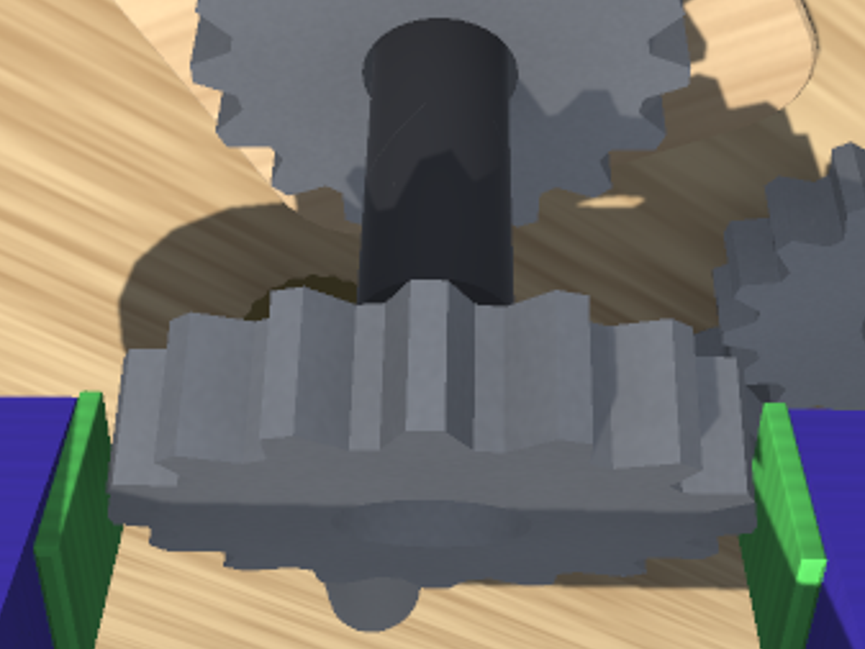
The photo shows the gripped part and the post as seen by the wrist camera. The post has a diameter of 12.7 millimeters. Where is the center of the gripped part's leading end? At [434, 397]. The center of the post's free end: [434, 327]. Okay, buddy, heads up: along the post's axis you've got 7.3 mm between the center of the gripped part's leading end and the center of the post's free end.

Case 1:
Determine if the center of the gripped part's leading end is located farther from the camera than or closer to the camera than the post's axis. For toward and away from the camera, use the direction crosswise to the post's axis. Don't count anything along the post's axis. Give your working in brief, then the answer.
Leading end at [434, 397], post at [434, 327]
Gap along the axis ≈ 7.3 mm
Pushed straight on, it lands at [436, 319]
Its miss has a component of 8.5 px closer to the camera
Scale that way ≈ 7.49 px/mm
Offset = 8.5 / 7.49 = 1.1 mm
=> Closer
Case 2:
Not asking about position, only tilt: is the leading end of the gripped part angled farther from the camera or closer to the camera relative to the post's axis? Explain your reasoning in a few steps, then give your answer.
Leading end at [434, 397]
10 mm back along its center line: [431, 532]
If it were straight, that would be at [432, 518]
The difference has a component of 18.3 px farther from the camera
At about 6.93 px/mm, that's 18.3 / 6.93 = 2.6 mm
Its tail end leans asin(2.6 / 10) = 15° that way, so its leading end points closer to the camera
=> Closer
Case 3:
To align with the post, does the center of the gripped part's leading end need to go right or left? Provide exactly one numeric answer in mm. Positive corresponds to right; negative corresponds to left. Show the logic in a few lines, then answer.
Leading end at [434, 397], post at [434, 327]
Gap along the axis ≈ 7.3 mm
Pushed straight on, it lands at [436, 319]
Its miss has a component of 1.0 px right
Scale that way ≈ 12.62 px/mm
Offset = 1.0 / 12.62 = 0.1 mm
=> -0.1
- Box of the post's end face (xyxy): [355, 278, 514, 372]
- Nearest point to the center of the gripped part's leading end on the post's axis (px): [433, 406]
